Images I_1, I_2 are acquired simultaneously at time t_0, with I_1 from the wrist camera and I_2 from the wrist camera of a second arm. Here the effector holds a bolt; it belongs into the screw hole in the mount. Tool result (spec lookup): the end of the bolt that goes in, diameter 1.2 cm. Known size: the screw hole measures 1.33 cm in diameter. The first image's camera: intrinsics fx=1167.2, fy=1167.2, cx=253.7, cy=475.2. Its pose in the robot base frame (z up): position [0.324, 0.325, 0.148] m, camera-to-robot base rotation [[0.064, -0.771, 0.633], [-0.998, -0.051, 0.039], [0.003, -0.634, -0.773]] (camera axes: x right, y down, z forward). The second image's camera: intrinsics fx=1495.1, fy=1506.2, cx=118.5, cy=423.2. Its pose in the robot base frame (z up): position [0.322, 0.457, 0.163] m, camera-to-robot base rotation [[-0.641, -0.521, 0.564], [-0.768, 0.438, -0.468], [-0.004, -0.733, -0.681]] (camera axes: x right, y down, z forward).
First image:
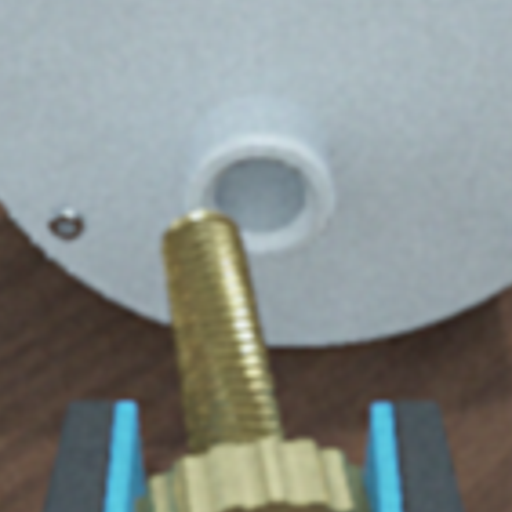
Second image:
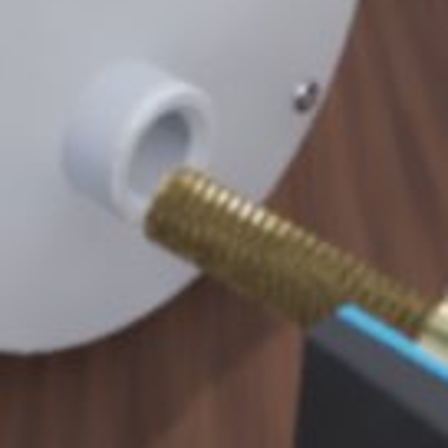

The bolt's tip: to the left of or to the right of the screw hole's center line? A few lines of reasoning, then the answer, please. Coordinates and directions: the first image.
Tip at [201, 239], screw hole at [260, 205]
Gap along the axis ≈ 8.1 mm
Pushed straight in, it lands at [202, 203]
Its miss has a component of 57.2 px left
Scale that way ≈ 6.92 px/mm
Offset = 57.2 / 6.92 = 8.3 mm
Answer: left

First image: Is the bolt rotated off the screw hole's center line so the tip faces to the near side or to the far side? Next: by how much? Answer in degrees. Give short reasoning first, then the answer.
Tip at [201, 239]
30 mm back along its center line: [231, 412]
If it were straight, that would be at [193, 395]
The difference has a component of 19.3 px to the far side
At about 5.45 px/mm, that's 19.3 / 5.45 = 3.5 mm
Its rear end leans asin(3.5 / 30) = 7° that way, so its tip points to the near side
Answer: near side, 7°

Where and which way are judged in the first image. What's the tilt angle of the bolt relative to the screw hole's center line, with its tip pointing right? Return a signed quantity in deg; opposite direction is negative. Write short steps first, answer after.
Tip at [201, 239]
30 mm back along its center line: [231, 412]
If it were straight, that would be at [193, 395]
The difference has a component of 38.0 px right
At about 8.0 px/mm, that's 38.0 / 8.0 = 4.8 mm
Its rear end leans asin(4.8 / 30) = 9° that way, so its tip points left
Answer: -9

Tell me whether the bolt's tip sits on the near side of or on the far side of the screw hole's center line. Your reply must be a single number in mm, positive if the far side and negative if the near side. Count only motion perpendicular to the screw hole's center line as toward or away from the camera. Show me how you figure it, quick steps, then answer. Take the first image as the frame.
The first image: tip at [201, 239], screw hole at [260, 205]
The second image: tip at [166, 202], screw hole at [167, 159]
Let g be the gap along the axis, d the offset away from the first image's camera, and s the offset to the right in the first image
s ≈ -8.3 mm
In the first image it looks 4.5 mm out along the axis: 0.61 g + 0.79 d + 0.03 s = 4.5
In the second image it looks 5.2 mm across the axis (down is positive): 0.76 d - 0.65 s = 5.2
Solving: g = 8.1 mm, d = -0.3 mm
Answer: -0.3

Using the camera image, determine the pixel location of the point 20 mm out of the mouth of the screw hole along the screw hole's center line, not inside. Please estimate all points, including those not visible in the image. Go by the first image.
[260, 299]

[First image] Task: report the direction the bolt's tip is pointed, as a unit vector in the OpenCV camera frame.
[-0.15, -0.84, 0.53]

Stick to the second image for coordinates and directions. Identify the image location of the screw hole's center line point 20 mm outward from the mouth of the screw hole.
[269, 217]

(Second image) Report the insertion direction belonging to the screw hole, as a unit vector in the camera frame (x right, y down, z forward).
[-0.69, -0.49, 0.53]

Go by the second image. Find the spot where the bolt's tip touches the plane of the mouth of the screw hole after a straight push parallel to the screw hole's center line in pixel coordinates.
[126, 179]

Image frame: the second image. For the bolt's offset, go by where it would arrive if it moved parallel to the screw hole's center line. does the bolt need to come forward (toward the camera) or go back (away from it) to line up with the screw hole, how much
back, 6.3 mm

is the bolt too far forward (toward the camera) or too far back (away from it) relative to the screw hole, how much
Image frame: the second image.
too far forward, 6.3 mm
